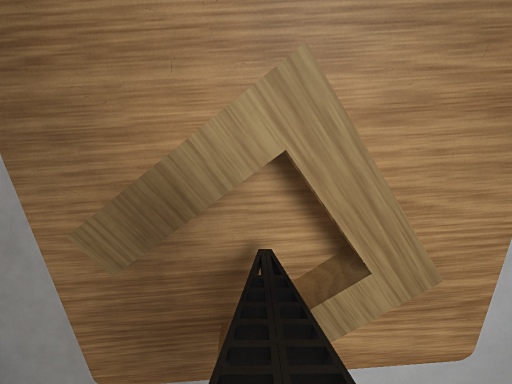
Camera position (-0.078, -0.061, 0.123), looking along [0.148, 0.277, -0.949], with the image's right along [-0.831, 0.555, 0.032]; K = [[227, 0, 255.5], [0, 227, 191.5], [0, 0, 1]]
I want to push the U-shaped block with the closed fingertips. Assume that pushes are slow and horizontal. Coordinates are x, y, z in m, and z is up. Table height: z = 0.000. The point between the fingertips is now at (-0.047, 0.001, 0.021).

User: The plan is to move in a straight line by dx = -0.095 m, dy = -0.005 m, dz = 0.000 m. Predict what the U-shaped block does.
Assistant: It slides along with almost no turn.

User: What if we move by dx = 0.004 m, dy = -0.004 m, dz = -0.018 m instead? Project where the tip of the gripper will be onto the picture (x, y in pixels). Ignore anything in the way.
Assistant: (253, 236)

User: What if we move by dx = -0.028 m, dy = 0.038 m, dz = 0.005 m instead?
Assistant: (348, 286)

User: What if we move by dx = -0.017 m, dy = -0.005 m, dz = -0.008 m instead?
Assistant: (284, 225)

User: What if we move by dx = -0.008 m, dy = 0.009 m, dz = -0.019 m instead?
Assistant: (282, 241)
